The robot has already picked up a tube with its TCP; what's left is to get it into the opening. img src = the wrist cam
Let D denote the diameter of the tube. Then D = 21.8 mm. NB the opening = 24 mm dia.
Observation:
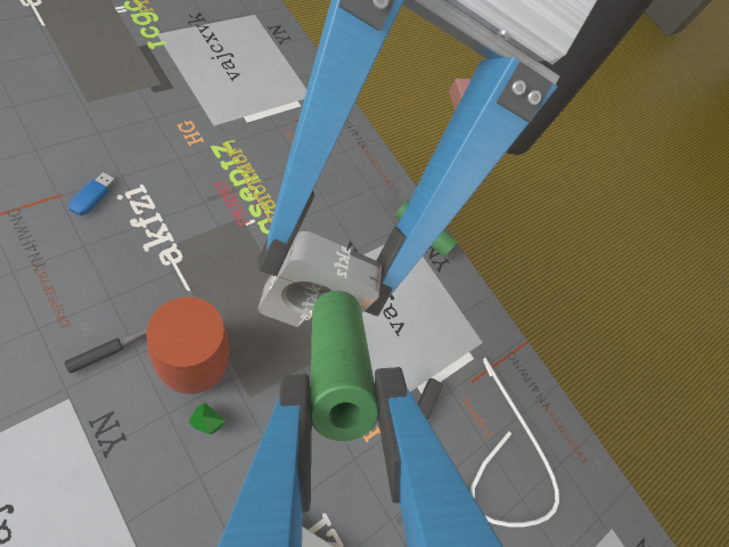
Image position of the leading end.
[336, 312]
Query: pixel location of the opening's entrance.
[310, 299]
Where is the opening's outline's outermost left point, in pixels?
[284, 294]
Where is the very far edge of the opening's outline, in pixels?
[308, 313]
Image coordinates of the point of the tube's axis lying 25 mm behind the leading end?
[339, 342]
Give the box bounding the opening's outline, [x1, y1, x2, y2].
[284, 283, 336, 314]
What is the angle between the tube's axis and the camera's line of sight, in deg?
28
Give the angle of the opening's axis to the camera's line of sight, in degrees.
56
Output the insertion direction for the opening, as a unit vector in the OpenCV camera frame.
[0.11, -0.78, 0.62]
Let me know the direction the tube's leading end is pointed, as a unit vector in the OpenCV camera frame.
[-0.09, -0.39, 0.91]
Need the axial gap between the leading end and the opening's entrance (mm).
5.7
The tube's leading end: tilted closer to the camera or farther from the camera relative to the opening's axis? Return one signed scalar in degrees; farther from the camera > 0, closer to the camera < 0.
30
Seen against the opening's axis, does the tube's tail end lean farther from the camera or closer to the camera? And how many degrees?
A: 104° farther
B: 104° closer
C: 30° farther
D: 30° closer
D
